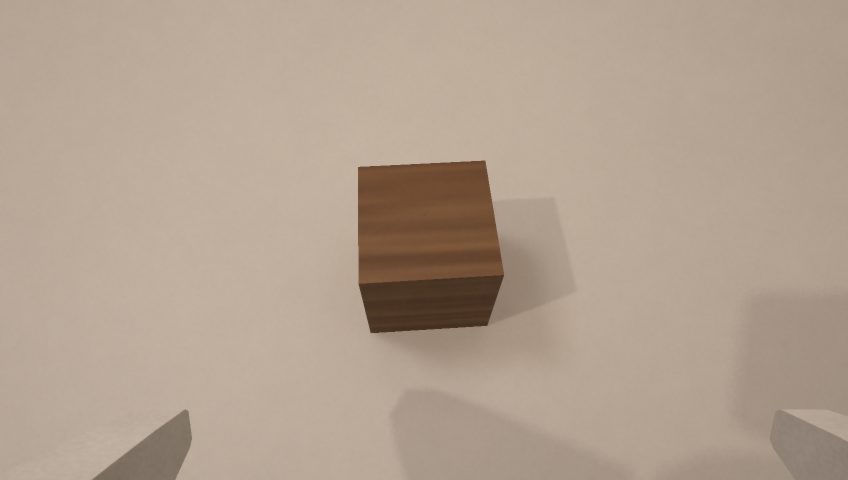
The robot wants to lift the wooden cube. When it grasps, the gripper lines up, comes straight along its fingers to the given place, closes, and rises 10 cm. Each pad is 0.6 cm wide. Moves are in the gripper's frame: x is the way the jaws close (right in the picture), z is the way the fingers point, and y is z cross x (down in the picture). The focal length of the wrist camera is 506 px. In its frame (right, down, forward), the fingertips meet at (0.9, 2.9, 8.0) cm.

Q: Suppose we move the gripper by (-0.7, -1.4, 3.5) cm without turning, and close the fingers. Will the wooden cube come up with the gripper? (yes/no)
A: no

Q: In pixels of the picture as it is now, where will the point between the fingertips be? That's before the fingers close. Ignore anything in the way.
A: (431, 268)
